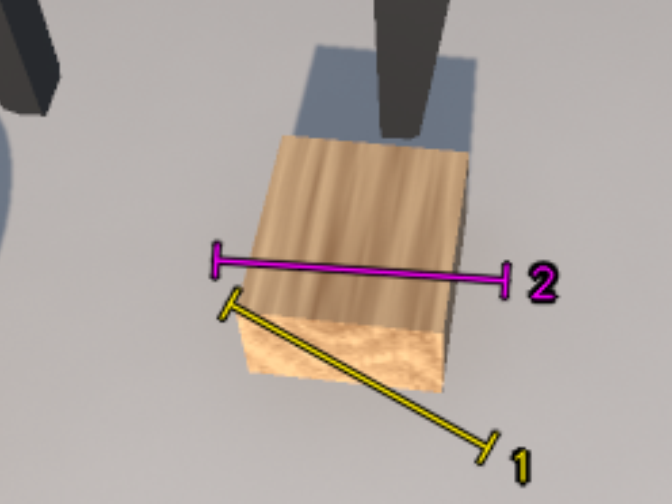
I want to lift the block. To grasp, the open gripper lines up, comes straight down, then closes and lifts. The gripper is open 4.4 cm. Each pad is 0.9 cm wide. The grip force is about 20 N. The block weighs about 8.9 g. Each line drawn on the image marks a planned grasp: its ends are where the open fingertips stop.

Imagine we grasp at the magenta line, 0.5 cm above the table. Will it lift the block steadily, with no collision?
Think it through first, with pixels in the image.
Open fingertips: [216, 260] and [505, 280]
Way in: clear.
The fingers overlap it by 1.1 cm from their tips.
Width at the pads: 2.8 cm
Once gripped, the pads press on it head-on.
Weight: about 8.9 g
Center of mass: [360, 260], 0.0 cm horizontally from the middle of where it's gripped
The pads can hold that.
Answer: Yes.
